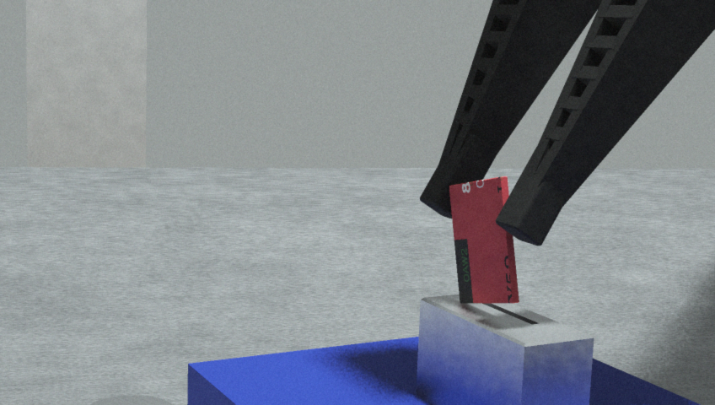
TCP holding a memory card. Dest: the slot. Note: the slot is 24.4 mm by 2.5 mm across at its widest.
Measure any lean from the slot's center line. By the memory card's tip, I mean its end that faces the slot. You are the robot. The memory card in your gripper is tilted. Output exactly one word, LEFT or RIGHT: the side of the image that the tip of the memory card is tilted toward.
RIGHT
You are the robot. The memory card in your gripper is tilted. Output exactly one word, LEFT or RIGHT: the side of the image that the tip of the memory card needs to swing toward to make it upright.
LEFT
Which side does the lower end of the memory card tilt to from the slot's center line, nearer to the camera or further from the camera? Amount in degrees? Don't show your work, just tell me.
11 degrees nearer
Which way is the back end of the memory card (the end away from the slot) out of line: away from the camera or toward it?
Away from the camera
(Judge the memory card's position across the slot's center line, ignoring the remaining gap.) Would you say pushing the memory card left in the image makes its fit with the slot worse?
Yes
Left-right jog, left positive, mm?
-5.1 mm
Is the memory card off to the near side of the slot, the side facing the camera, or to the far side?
near
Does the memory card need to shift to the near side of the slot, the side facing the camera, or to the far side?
far
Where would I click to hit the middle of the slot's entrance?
(507, 312)
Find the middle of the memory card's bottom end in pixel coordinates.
(488, 303)
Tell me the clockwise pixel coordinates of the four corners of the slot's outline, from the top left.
(477, 301), (485, 300), (539, 323), (531, 324)
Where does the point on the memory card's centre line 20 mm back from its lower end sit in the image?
(481, 226)
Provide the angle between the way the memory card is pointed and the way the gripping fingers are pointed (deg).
35
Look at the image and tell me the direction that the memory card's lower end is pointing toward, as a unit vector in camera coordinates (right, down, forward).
[0.09, 0.99, -0.05]
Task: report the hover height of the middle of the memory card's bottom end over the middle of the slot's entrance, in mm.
3.0
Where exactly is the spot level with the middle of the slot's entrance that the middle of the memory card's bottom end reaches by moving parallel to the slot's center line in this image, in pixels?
(488, 314)
